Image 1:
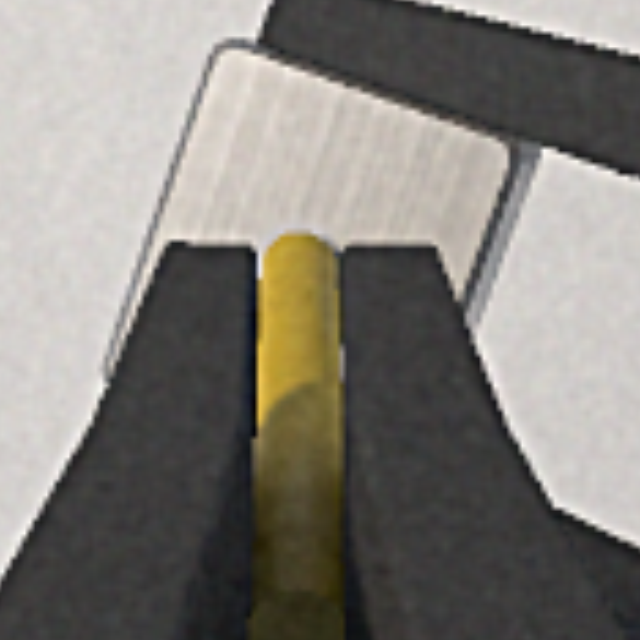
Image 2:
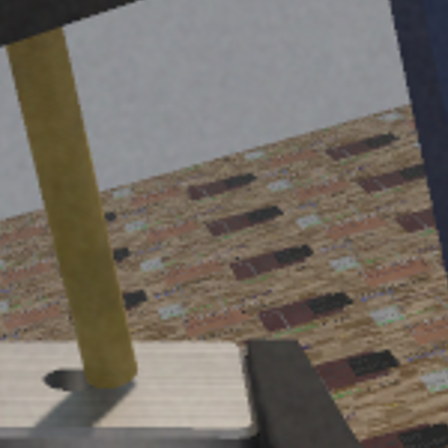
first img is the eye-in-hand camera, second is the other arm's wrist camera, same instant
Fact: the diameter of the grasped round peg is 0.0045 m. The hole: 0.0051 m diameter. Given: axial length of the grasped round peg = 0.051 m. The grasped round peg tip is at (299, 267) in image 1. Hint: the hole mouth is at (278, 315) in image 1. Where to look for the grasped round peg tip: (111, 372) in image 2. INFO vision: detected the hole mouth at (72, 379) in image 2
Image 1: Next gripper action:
Tilt the grasped round peg's rear end 8° left and 14° up in the image, pivoting on its tip. Shift the grasped round peg 1.3 mm left and 3.0 mm down in the image. Then slide it straight in.
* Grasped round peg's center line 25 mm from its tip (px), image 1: (298, 419)
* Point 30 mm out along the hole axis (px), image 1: (184, 368)
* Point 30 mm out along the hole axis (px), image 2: (69, 27)
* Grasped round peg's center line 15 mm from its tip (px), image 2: (77, 222)
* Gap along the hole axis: 0.7 mm
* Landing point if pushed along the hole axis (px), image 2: (111, 380)
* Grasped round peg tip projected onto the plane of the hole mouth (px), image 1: (301, 266)
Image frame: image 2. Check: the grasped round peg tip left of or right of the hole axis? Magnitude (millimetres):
3.3 mm right
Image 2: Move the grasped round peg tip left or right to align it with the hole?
Left
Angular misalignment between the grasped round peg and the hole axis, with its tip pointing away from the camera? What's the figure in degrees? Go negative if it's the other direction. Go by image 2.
13
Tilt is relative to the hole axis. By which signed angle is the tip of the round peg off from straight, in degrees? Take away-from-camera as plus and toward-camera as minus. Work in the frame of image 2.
+13°
